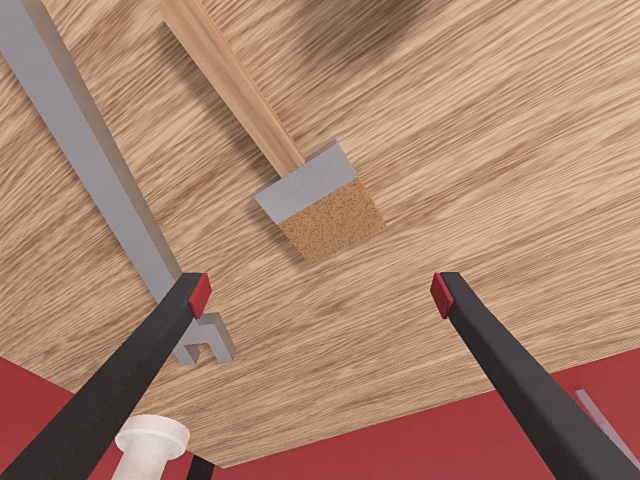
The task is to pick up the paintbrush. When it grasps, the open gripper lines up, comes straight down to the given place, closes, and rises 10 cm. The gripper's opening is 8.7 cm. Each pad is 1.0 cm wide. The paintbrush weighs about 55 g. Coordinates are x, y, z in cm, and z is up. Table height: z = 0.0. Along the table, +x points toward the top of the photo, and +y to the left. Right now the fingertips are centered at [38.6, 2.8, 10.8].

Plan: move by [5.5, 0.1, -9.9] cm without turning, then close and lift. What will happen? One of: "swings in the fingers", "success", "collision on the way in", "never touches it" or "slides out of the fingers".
collision on the way in

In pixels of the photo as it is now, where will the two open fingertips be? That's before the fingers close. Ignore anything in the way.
[242, 93] and [395, 93]

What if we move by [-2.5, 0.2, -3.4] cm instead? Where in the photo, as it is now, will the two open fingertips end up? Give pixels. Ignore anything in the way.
[236, 274] and [398, 274]

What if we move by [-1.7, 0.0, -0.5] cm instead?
[221, 303] and [419, 303]
